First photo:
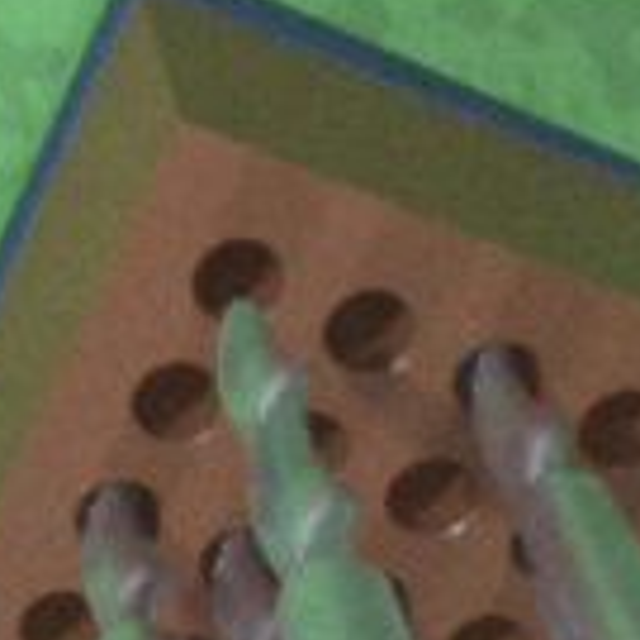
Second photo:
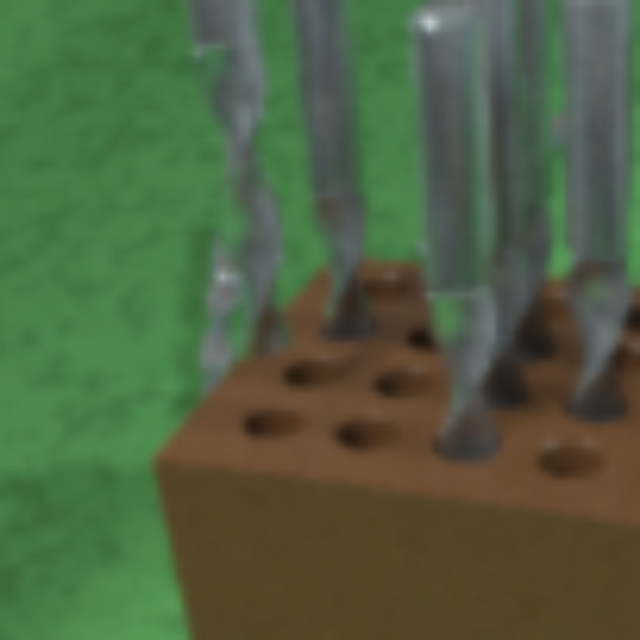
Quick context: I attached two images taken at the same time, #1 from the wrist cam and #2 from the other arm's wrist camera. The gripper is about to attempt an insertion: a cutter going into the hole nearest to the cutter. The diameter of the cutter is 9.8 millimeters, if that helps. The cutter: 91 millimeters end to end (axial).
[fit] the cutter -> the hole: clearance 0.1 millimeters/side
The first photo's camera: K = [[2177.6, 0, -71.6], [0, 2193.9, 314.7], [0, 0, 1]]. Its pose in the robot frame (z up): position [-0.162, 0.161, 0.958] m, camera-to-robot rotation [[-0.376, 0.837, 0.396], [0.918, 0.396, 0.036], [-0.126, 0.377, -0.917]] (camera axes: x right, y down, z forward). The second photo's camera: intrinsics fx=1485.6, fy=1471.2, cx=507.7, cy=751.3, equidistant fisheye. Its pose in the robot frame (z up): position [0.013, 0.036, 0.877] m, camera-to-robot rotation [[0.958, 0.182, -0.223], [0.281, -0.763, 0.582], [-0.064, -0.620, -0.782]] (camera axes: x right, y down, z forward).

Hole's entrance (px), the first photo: (239, 284)
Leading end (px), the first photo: (255, 337)
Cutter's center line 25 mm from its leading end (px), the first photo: (290, 454)
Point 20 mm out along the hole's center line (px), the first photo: (264, 366)
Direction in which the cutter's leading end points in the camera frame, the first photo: [0.01, -0.43, 0.90]
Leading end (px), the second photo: (265, 348)
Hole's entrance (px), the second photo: (274, 420)
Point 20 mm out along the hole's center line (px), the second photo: (259, 310)
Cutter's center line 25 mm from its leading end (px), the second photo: (246, 201)
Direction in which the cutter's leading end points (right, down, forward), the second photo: [0.03, 0.71, 0.70]
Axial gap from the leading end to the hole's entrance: 13.3 mm
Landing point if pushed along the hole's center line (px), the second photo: (275, 420)
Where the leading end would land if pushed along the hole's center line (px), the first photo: (239, 284)
